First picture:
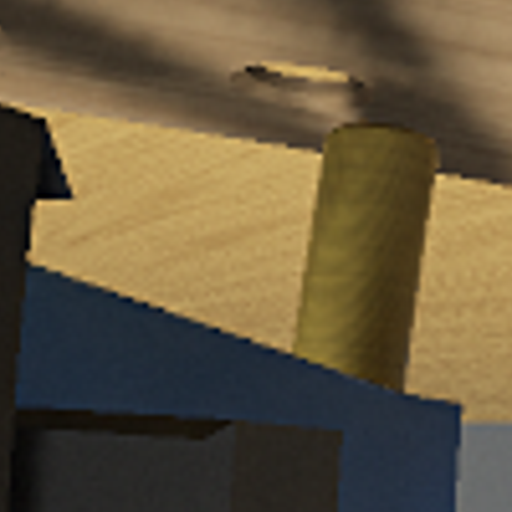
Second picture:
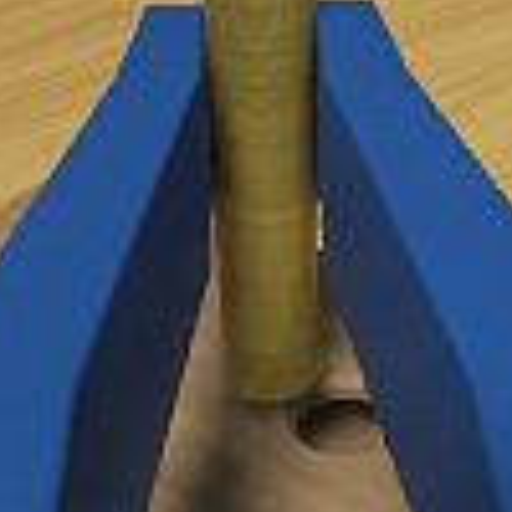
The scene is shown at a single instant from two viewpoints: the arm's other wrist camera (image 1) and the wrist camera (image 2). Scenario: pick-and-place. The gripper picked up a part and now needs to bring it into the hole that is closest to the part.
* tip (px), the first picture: (383, 137)
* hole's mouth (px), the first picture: (303, 88)
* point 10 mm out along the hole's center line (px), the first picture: (287, 190)
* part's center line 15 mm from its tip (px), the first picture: (359, 294)
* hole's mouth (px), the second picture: (345, 413)
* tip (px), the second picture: (271, 374)
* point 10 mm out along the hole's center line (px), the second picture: (345, 345)
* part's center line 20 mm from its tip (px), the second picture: (266, 231)
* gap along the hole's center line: 4.4 mm
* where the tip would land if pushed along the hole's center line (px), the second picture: (272, 403)
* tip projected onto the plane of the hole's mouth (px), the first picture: (390, 92)
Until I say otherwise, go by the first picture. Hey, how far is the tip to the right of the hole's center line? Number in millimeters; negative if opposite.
+8.2
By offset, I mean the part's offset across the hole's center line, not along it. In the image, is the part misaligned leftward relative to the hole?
No
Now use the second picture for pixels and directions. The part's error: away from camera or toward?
Away from the camera.
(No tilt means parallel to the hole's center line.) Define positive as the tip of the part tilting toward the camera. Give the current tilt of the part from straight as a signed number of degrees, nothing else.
-2
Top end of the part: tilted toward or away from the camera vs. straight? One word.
toward
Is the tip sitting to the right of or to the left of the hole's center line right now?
left
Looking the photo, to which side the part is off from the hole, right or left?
Left
